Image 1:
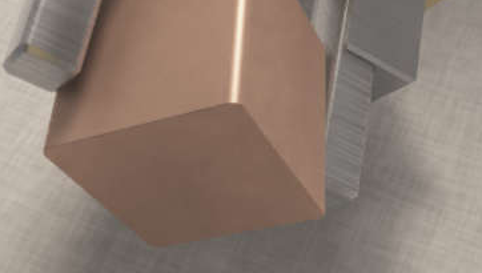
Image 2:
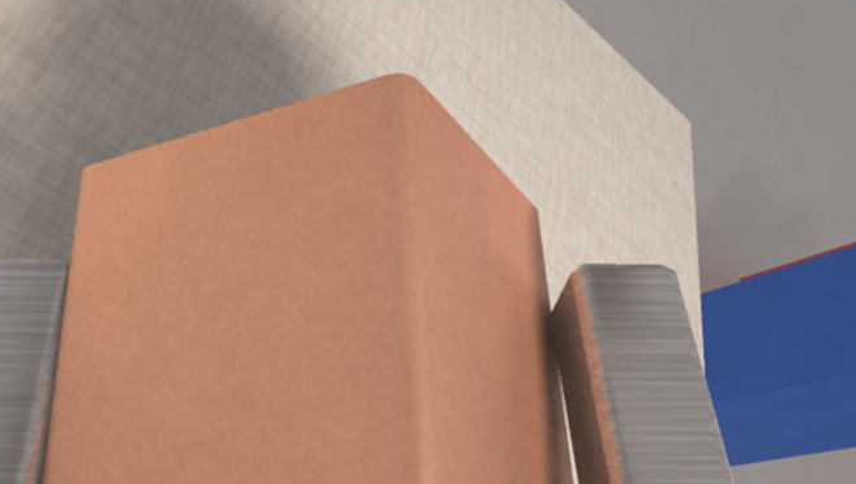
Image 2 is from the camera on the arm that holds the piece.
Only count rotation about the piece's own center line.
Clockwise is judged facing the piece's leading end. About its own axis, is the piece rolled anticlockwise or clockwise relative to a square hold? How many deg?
clockwise, 30°

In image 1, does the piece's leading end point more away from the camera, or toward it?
toward
